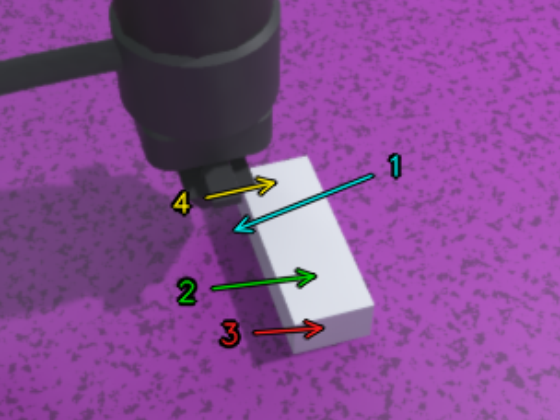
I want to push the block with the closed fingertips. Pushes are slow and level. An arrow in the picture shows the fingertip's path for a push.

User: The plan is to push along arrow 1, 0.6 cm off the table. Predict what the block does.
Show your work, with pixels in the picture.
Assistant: The push goes from [371, 175] to [235, 229].
In the picture, it goes mostly left.
The center of mass is at [300, 250]. Projected to the push's height, it's at [300, 258].
The push's line passes above the center of mass.
Pushing left, above the center of mass, turns it counterclockwise.
Answer: It slides, and turns counterclockwise by about 50° (seen from above).
